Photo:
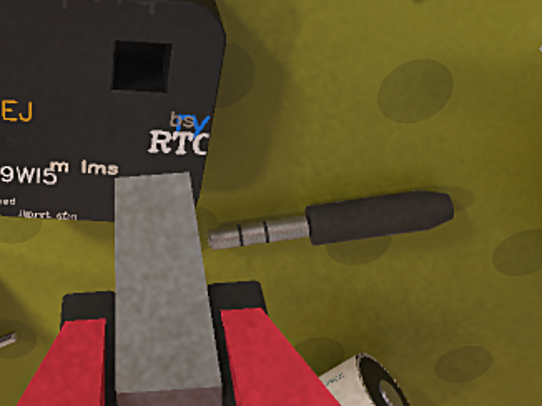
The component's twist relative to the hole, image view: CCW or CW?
CCW

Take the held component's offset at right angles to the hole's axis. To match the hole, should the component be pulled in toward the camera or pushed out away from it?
Pushed out

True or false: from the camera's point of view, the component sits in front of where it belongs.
True

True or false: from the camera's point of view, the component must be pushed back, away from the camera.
True
